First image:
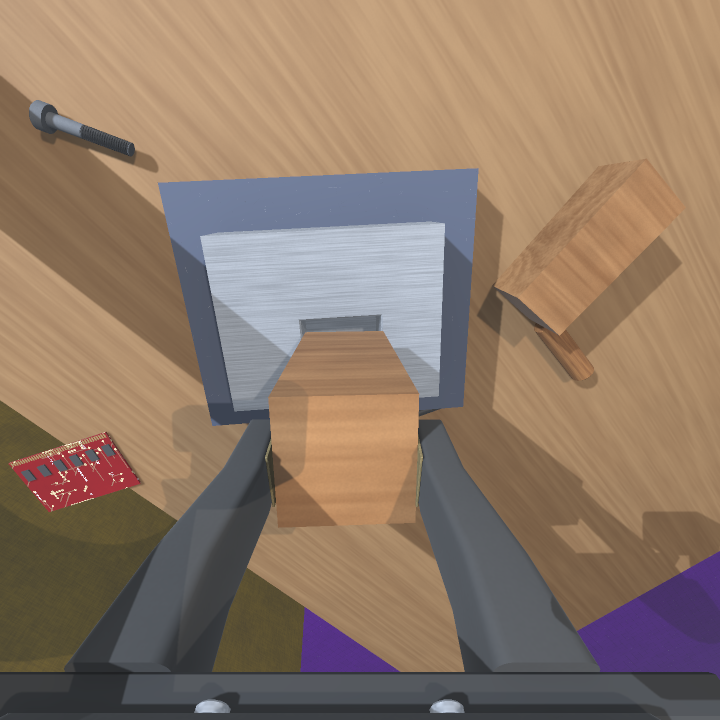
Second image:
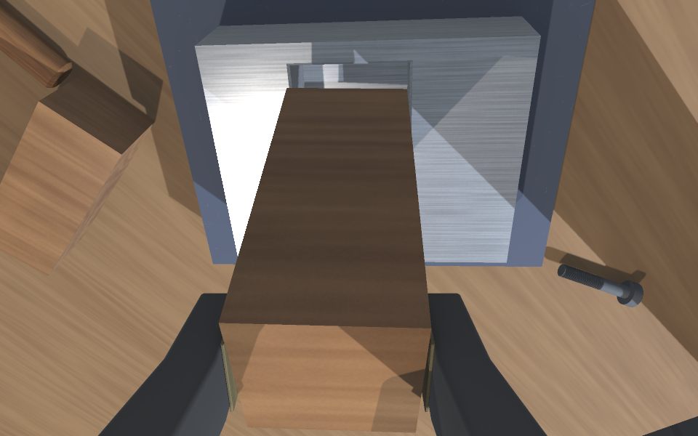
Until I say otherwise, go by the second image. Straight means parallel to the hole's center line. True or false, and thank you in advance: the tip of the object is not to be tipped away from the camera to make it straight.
False
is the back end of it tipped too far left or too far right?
right
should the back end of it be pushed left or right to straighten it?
left
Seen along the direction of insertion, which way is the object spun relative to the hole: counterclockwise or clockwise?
It's spun clockwise.
